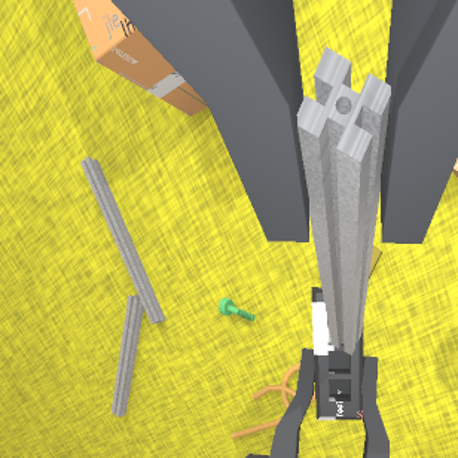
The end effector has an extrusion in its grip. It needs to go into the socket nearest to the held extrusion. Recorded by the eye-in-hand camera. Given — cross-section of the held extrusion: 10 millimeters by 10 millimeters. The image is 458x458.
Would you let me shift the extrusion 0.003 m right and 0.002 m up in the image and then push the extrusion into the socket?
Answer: Not yet. That move goes the wrong way. Tilt the extrusion's rear end 17° down in the image, pivoting on its tip. Turn it 27° counterclockwise, as seen from its rear end. Move the extrusion 0.003 m left and 0.002 m up in the image. Then slide it straight in.

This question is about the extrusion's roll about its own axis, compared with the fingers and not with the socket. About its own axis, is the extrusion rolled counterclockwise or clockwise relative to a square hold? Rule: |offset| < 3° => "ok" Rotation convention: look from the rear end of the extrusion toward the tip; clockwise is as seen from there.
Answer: Clockwise
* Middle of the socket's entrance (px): (339, 333)
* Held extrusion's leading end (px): (346, 339)
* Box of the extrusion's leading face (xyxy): [331, 324, 361, 355]
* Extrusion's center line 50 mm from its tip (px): (346, 303)
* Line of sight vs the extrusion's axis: 13°

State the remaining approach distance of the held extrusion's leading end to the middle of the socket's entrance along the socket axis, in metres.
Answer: Hard to tell from nearly end-on: about 0.000 to 0.021 m. A side view would help.
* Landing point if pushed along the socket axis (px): (345, 338)
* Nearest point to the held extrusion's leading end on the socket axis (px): (339, 334)
